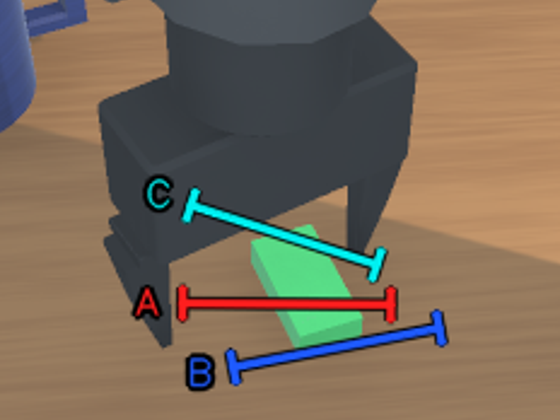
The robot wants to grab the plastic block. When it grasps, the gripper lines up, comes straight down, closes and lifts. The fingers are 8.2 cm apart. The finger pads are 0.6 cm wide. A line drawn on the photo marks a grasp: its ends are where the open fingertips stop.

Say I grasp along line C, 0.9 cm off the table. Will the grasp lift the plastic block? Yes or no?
No
